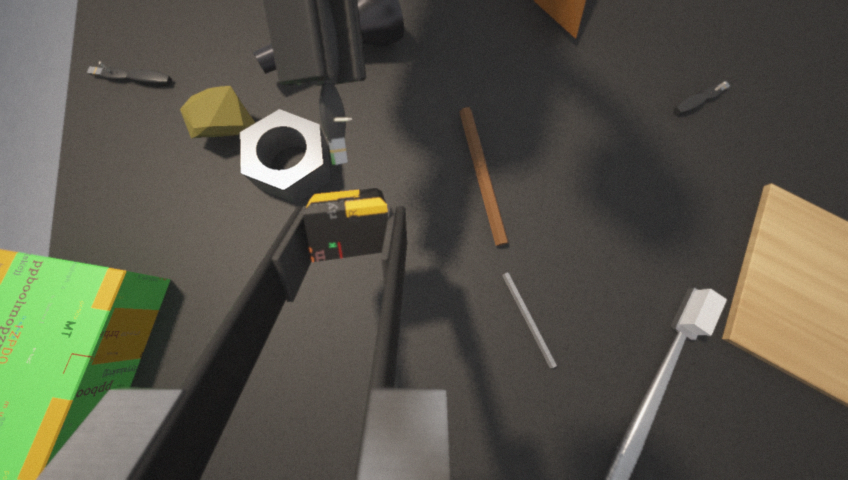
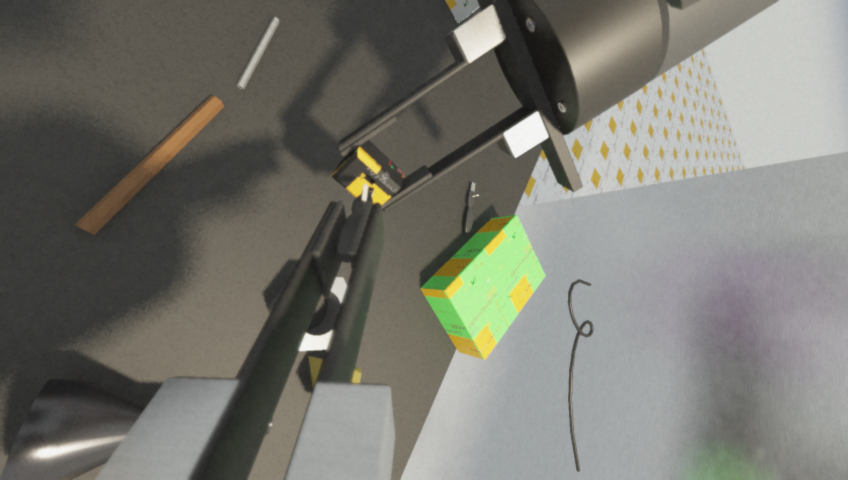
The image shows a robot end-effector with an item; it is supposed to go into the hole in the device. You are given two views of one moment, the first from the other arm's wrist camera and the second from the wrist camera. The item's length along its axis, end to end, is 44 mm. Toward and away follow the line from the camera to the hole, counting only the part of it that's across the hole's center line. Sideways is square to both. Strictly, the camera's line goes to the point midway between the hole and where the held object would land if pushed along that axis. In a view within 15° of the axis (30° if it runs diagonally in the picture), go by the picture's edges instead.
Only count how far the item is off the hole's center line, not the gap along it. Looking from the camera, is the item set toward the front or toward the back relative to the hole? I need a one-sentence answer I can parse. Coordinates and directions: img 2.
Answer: It is set toward the front.
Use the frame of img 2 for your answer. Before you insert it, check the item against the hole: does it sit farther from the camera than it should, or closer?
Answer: Closer
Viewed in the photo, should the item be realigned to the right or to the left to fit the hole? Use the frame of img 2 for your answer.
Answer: Left
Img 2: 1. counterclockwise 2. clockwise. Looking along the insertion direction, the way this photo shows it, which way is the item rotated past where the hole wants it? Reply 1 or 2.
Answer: 1
